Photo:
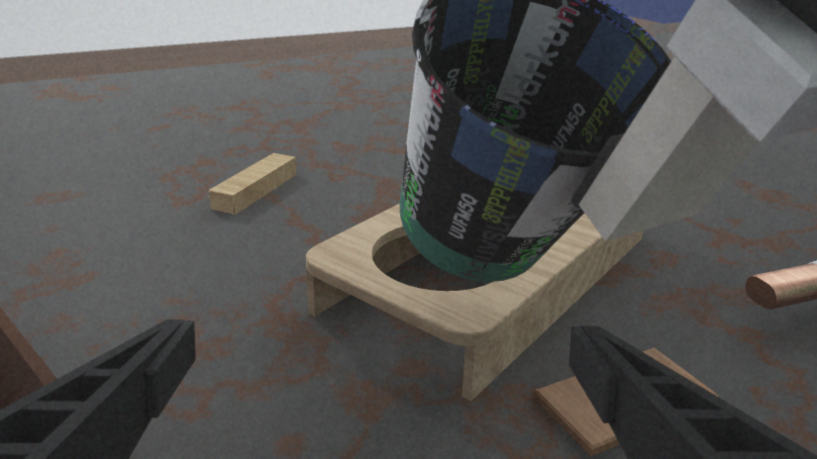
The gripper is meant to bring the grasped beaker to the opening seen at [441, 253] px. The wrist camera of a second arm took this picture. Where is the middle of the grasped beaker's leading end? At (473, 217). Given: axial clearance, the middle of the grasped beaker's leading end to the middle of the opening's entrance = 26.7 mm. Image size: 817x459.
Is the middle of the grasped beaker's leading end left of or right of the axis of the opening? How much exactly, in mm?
Right, 8.6 mm
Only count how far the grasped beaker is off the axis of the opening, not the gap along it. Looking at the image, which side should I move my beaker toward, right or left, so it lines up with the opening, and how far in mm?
Left, 8.6 mm
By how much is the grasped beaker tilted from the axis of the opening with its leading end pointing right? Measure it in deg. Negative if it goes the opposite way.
-13
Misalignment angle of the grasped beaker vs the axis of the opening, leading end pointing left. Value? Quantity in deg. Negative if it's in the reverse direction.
13
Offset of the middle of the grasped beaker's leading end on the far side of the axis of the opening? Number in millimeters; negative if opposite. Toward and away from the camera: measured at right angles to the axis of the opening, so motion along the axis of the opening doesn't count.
-27.4
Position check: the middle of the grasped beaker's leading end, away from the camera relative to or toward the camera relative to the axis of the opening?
Toward
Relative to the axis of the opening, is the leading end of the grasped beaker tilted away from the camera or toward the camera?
Away
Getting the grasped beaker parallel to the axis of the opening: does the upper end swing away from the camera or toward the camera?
Away
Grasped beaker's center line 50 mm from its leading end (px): (541, 72)
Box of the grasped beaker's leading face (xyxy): [399, 160, 545, 281]
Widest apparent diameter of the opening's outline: 139 px
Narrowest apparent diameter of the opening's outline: 68 px
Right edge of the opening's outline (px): (510, 258)
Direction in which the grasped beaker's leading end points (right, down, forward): [-0.20, 0.65, 0.73]
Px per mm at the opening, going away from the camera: 1.5
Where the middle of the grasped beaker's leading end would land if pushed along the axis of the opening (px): (467, 303)
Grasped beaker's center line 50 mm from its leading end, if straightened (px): (486, 25)
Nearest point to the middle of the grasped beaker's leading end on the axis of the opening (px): (444, 175)
